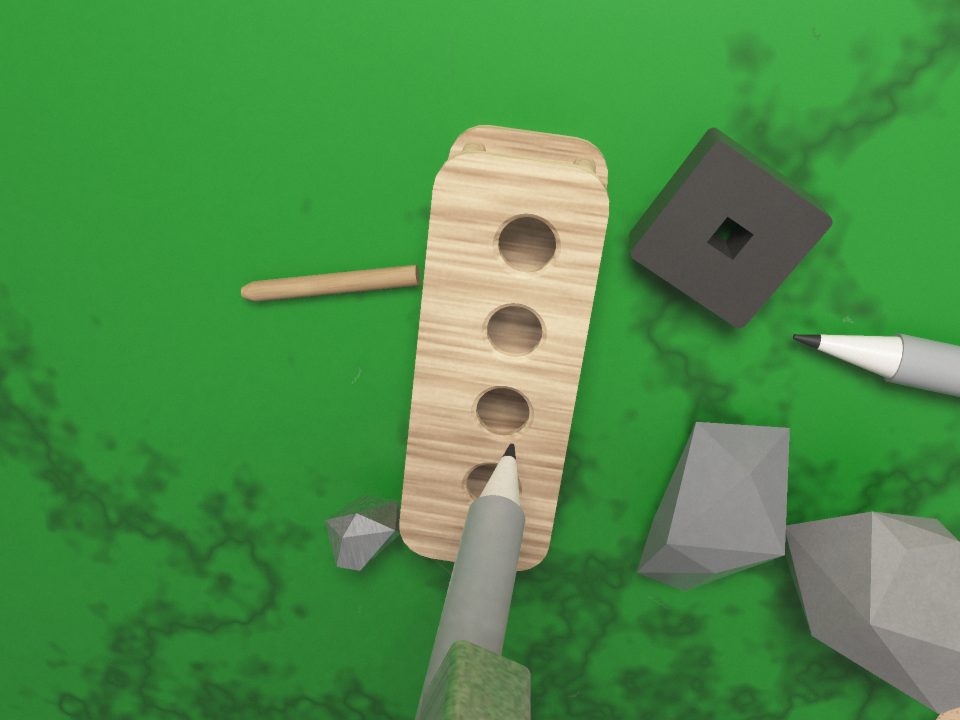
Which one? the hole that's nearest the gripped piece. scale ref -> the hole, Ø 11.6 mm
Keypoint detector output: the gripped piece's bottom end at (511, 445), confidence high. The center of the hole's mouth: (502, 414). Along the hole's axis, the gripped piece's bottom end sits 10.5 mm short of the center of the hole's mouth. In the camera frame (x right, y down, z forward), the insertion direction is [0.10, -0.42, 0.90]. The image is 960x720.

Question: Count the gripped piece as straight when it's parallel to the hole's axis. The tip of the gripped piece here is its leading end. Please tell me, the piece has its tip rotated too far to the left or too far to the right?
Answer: Too far to the right.
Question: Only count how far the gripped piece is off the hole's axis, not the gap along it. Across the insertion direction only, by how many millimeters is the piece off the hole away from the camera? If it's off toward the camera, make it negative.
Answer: +1.1 mm
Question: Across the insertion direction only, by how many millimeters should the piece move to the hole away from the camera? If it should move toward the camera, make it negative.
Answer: -1.1 mm
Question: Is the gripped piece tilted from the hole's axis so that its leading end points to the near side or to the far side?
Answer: Near side
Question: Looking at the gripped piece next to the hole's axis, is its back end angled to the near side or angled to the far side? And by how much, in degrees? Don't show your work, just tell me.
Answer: Far side, 8°
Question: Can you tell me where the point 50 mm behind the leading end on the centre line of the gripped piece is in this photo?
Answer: (472, 629)
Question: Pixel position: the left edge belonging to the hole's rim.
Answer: (475, 409)
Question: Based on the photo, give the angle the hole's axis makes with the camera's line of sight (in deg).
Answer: 29°
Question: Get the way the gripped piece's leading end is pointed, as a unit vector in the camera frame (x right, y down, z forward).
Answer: [0.16, -0.54, 0.83]
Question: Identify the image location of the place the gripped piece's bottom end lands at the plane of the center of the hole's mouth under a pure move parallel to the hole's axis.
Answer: (515, 420)
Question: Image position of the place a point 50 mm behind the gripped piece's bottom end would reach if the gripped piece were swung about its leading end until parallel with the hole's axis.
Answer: (489, 600)
